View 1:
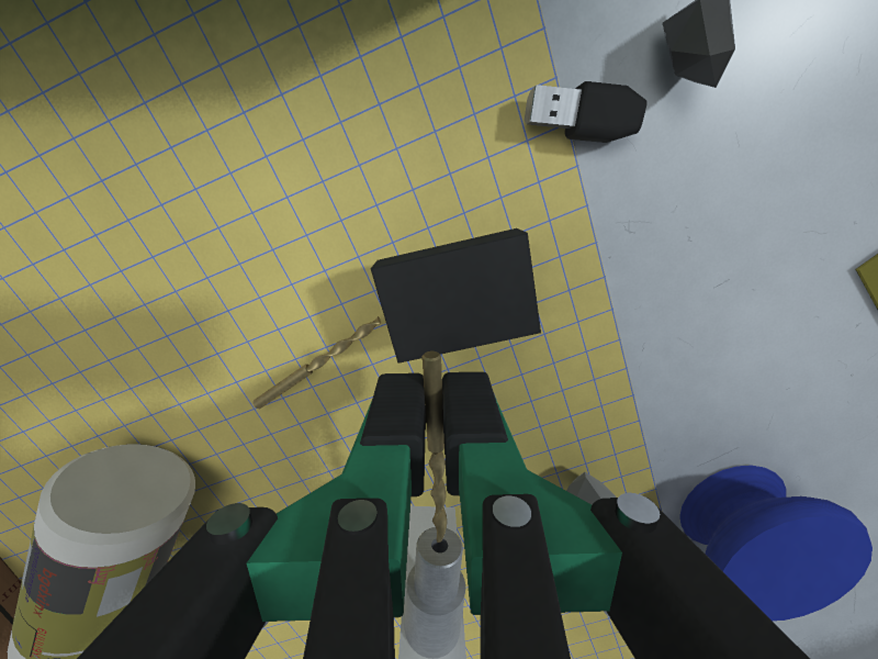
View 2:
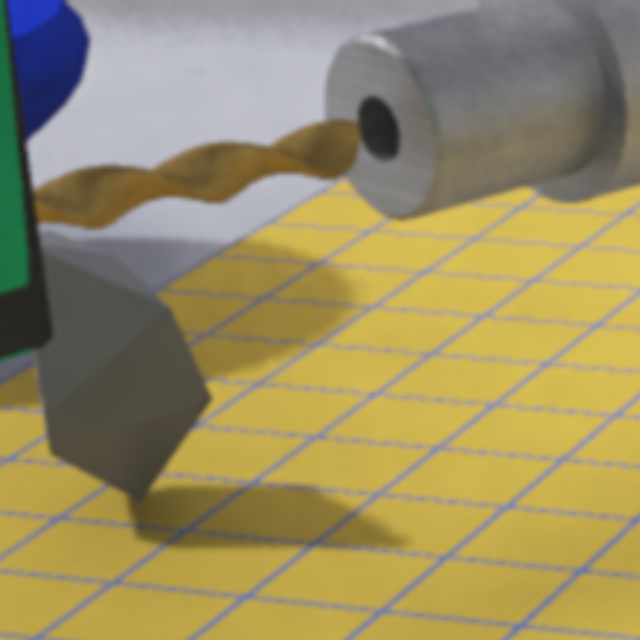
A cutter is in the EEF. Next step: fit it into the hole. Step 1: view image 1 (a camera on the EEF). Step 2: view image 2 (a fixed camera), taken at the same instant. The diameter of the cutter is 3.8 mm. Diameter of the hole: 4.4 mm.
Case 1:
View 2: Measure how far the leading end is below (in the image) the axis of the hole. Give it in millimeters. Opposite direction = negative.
1

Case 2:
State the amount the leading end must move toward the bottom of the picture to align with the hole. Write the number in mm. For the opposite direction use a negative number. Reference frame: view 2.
-1

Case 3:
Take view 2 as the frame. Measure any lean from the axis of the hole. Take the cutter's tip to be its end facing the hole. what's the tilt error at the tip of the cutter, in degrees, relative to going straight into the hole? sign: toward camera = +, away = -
-7°

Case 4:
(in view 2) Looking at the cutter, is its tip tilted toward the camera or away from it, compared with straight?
away

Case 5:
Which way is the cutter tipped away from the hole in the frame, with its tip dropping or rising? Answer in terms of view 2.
dropping

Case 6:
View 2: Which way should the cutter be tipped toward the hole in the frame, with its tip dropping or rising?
rising

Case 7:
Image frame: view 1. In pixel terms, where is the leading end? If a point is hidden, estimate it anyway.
(440, 536)

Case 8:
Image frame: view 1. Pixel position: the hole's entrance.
(439, 545)

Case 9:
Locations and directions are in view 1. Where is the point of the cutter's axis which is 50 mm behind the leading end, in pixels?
(432, 371)

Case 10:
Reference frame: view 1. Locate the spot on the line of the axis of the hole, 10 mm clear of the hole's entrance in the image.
(442, 516)

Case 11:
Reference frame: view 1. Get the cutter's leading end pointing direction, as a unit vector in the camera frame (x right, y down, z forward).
[0.03, 0.91, 0.42]

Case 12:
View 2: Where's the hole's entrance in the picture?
(378, 129)

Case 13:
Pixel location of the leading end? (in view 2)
(349, 146)

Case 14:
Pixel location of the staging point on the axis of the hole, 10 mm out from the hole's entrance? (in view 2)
(254, 161)

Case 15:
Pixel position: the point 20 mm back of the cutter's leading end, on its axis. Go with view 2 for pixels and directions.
(109, 195)

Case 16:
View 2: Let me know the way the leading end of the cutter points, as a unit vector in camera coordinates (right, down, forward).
[0.60, -0.30, 0.75]

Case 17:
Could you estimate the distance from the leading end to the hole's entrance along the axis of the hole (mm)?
2 mm

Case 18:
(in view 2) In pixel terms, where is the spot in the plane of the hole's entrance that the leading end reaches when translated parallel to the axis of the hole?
(379, 138)

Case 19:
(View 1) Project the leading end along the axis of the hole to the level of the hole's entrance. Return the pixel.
(439, 543)

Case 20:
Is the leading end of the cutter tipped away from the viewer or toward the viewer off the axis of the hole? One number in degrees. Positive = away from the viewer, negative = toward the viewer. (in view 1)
5

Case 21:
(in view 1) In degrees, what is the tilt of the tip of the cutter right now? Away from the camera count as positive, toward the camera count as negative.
+5°

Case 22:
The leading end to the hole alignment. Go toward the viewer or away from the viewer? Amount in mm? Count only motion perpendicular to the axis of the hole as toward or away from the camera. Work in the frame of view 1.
toward, 1 mm

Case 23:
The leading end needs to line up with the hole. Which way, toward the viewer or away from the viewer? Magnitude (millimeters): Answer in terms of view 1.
toward, 1 mm
